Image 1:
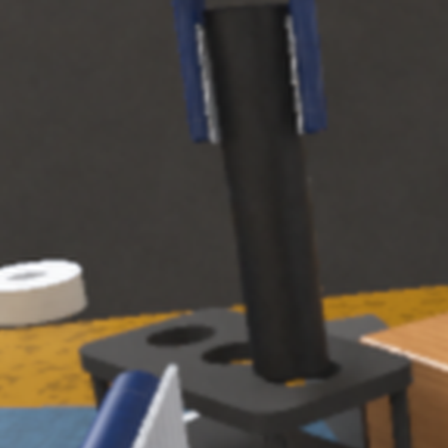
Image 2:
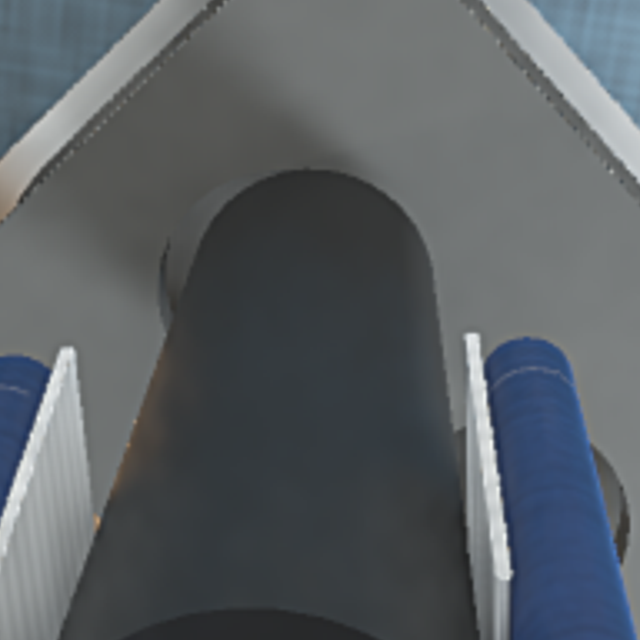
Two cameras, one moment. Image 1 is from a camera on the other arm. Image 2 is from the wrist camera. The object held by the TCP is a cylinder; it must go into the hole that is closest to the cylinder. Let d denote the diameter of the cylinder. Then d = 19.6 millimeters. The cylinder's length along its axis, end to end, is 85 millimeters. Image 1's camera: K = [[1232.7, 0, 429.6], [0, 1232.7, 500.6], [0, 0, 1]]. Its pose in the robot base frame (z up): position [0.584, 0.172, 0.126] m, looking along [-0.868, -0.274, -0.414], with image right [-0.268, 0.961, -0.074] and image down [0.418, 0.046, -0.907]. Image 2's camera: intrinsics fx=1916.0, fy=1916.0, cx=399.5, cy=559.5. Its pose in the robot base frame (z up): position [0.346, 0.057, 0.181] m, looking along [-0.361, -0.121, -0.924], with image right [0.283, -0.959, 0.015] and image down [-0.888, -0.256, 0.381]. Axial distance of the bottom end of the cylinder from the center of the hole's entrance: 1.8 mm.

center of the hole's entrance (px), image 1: x=302, y=371
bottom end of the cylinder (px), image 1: x=291, y=366
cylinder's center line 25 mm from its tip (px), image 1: x=279, y=269
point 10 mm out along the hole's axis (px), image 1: x=297, y=333
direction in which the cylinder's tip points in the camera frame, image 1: [0.07, 0.91, 0.41]
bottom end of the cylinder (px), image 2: x=313, y=291
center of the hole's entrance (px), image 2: x=283, y=295
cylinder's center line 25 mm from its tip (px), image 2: x=303, y=383
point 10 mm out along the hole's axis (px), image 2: x=277, y=328
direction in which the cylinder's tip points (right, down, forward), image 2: [-0.02, -0.38, 0.92]
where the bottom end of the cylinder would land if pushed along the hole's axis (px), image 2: x=313, y=285
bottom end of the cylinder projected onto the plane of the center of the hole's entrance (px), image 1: x=292, y=373
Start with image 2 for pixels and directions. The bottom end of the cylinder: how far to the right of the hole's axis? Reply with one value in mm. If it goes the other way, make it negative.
+2.5
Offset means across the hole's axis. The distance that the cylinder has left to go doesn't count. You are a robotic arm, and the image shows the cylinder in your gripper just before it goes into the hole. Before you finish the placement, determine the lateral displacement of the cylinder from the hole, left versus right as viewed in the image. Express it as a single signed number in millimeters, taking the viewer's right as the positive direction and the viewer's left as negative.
+2.5 mm
